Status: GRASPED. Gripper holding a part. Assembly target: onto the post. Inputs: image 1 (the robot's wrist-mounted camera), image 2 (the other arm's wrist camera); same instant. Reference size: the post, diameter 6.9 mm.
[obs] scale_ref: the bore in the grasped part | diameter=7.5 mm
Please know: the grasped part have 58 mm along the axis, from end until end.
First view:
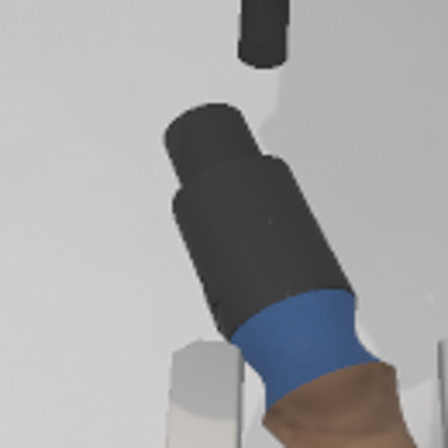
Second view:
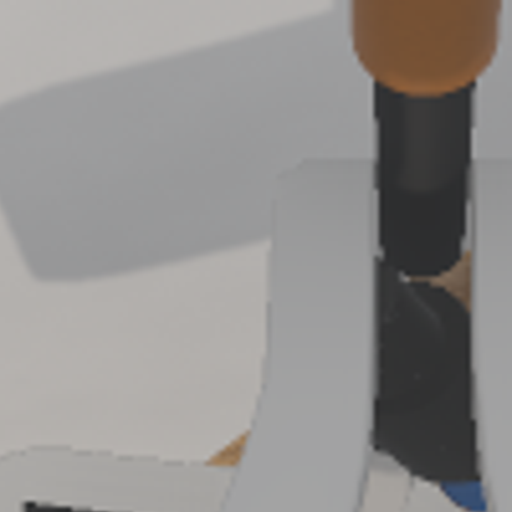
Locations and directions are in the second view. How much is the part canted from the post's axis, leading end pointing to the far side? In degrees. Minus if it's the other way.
8
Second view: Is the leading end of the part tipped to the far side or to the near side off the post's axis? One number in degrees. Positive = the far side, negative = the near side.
8
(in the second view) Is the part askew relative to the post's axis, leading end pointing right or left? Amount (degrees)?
Left, 23°
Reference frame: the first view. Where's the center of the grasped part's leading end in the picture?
(203, 129)
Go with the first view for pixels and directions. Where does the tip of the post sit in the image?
(262, 55)
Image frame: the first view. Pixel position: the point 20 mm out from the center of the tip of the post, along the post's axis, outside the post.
(257, 181)
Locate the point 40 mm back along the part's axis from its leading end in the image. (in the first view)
(325, 389)
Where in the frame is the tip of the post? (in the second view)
(422, 243)
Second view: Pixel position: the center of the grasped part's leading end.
(338, 298)
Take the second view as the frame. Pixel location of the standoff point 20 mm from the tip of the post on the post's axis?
(420, 325)
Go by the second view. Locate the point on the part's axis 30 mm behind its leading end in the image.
(462, 417)
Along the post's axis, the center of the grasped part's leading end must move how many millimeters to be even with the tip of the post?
12.6 mm
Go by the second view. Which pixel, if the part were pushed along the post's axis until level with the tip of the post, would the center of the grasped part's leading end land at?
(332, 244)
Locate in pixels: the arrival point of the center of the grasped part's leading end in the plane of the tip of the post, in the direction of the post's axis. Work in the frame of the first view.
(209, 52)
